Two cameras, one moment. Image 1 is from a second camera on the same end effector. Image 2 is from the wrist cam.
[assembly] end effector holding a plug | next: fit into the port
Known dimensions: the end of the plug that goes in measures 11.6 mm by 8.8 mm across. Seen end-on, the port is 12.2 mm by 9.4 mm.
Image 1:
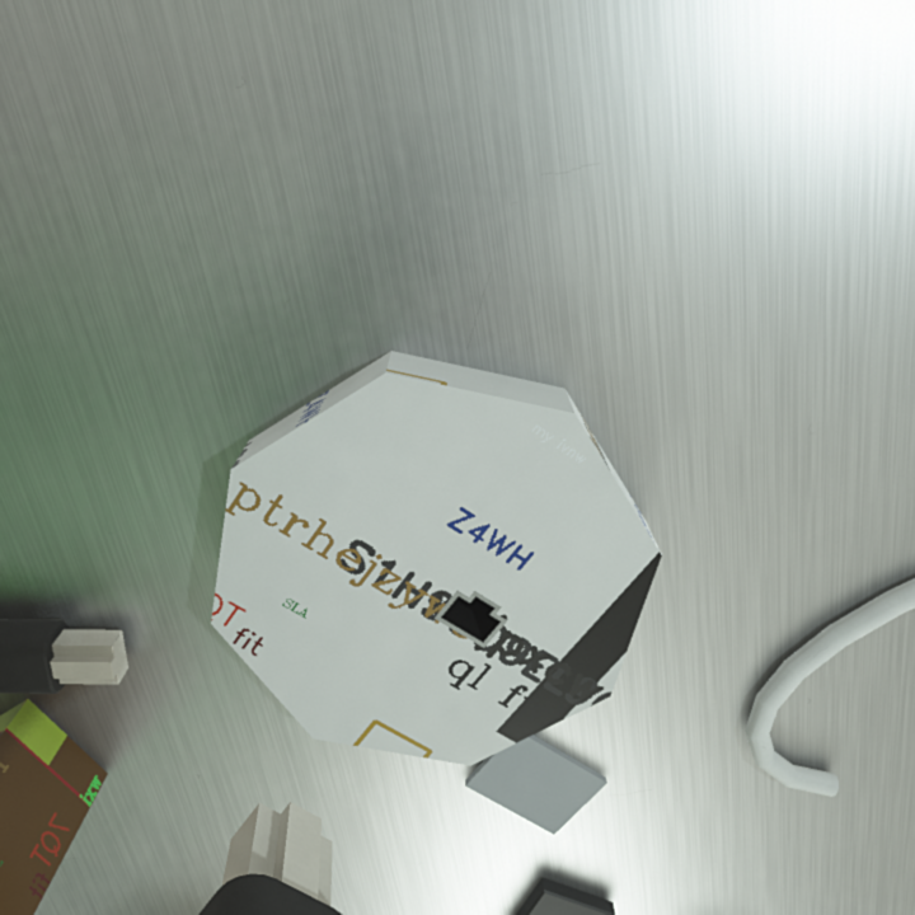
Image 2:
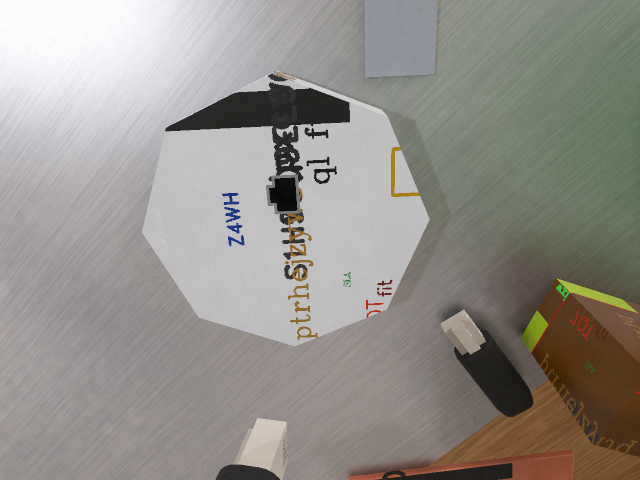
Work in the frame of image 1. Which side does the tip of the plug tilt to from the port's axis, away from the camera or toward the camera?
Away

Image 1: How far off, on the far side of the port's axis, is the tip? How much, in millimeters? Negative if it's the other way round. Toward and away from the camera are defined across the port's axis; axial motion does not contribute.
-16

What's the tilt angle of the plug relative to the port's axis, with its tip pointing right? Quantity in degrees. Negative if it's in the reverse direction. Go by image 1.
-6
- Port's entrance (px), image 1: (470,619)
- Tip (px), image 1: (282,838)
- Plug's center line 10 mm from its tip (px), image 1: (275,896)
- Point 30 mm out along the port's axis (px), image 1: (473,705)
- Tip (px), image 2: (273,439)
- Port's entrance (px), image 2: (286,194)
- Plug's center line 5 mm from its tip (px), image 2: (266,456)
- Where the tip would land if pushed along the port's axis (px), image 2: (292,277)
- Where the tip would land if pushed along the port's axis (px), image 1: (351,548)
